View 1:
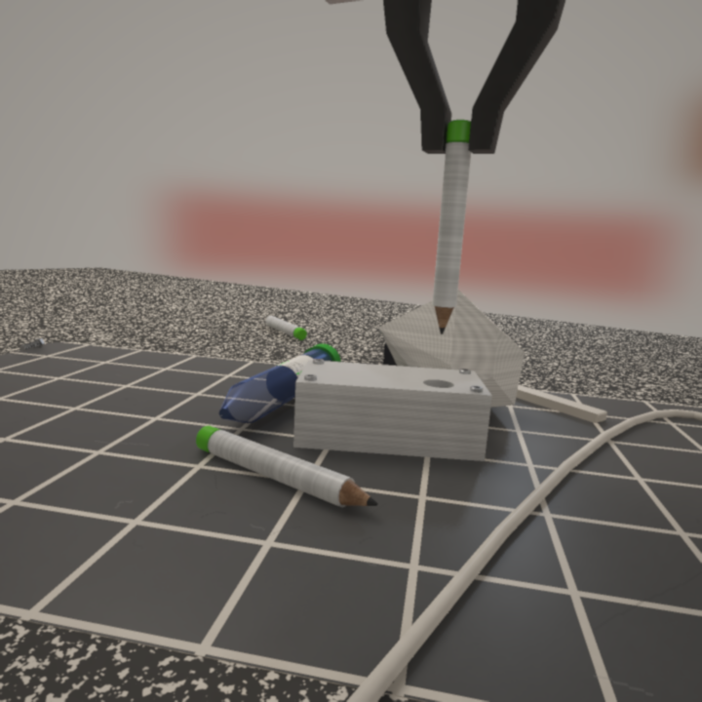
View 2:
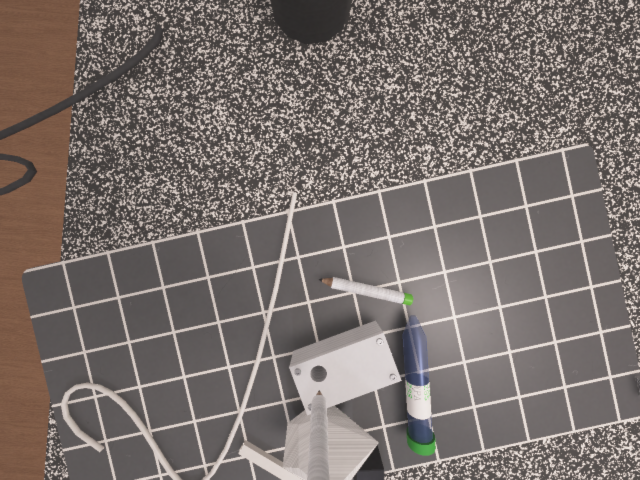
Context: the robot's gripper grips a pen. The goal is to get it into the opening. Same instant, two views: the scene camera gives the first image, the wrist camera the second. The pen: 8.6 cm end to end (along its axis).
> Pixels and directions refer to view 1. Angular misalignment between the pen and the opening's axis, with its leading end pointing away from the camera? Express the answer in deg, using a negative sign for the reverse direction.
0

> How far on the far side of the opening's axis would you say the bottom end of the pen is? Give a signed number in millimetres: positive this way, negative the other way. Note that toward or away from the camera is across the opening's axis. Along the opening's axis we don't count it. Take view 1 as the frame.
0

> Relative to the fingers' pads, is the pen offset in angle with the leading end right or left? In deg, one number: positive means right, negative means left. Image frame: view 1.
0
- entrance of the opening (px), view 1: x=438, y=383
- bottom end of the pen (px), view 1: x=441, y=334
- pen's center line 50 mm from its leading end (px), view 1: x=452, y=215
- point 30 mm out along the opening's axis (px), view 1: x=445, y=316
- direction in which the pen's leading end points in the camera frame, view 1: [-0.05, 0.98, 0.21]
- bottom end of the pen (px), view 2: x=319, y=390
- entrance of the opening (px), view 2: x=318, y=373
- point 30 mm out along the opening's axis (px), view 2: x=318, y=398
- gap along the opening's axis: 22 mm
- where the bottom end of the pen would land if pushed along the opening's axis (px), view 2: x=319, y=373
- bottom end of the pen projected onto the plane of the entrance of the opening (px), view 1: x=437, y=383

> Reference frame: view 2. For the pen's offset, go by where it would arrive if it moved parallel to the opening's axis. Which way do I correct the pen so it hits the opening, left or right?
left

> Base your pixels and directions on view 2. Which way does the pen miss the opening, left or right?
right
